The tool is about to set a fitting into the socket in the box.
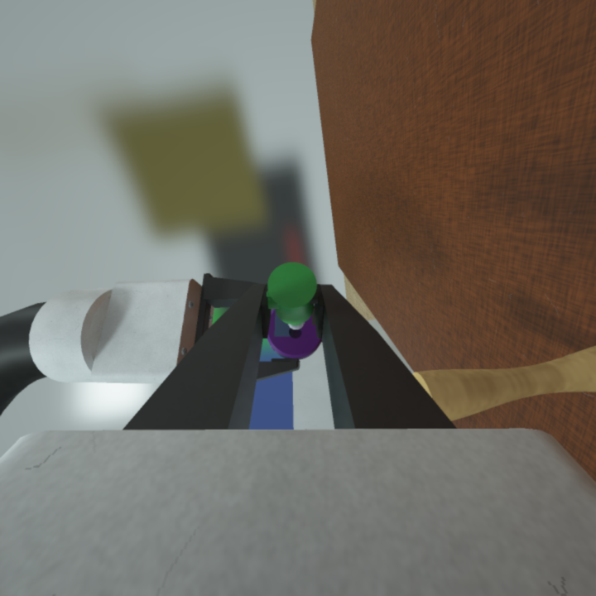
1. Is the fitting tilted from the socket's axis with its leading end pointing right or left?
Right
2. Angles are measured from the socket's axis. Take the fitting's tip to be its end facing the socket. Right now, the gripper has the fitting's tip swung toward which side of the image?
Right
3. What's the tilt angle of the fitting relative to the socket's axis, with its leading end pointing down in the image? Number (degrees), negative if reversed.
0
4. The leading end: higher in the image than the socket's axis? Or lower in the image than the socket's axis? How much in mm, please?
Lower, 3.5 mm
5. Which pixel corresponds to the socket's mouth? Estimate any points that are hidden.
(295, 331)
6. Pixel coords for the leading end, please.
(296, 321)
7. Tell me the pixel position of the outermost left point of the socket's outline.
(288, 331)
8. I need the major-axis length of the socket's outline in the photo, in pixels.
13 px
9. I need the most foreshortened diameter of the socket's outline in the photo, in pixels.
13 px
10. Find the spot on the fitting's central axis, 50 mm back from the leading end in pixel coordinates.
(292, 287)
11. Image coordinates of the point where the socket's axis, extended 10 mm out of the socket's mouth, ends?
(295, 328)
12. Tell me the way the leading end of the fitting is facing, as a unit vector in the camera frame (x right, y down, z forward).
[0.02, 0.33, 0.94]
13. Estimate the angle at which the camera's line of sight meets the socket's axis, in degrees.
12°
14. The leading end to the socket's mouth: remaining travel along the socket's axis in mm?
Unclear from nearly end-on: roughly 33 to 52 mm. A side view would help.
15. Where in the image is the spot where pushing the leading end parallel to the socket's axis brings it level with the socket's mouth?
(295, 336)
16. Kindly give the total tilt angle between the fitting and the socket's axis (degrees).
2°
